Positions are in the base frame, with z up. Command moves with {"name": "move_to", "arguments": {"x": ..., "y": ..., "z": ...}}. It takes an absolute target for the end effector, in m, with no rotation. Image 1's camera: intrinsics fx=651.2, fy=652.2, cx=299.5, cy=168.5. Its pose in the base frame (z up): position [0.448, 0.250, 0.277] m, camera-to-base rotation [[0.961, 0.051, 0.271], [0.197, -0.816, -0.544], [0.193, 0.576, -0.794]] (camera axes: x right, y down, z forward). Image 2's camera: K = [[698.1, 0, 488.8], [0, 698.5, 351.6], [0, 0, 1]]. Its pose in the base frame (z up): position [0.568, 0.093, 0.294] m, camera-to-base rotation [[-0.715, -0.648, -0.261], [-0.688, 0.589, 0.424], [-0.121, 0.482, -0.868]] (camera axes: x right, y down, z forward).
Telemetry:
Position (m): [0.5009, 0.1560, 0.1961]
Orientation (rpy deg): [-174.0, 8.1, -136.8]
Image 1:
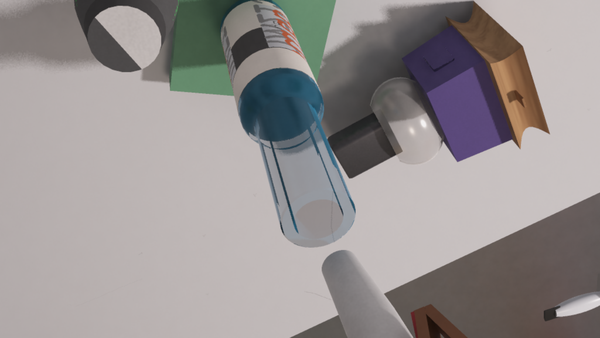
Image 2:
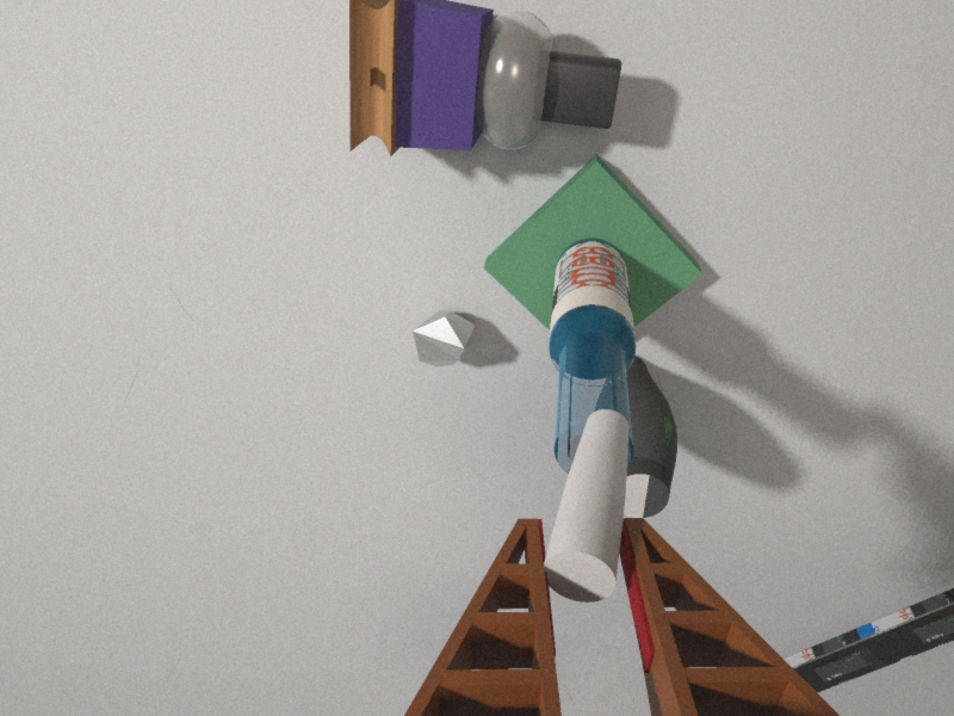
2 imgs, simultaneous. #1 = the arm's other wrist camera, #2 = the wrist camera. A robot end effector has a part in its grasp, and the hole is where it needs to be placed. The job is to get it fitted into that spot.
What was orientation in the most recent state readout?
[-174.0, 8.1, -136.8]

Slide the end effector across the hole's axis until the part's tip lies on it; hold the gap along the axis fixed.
{"name": "move_to", "arguments": {"x": 0.4947, "y": 0.1655, "z": 0.1961}}
